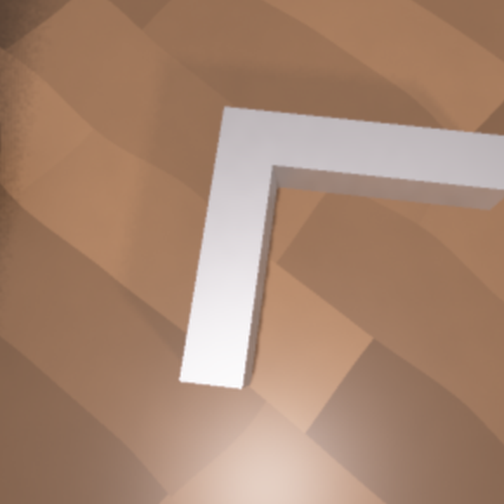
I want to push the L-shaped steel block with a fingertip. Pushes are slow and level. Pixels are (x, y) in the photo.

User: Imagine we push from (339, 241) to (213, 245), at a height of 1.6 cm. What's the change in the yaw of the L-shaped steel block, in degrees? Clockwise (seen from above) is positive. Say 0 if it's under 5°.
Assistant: 8
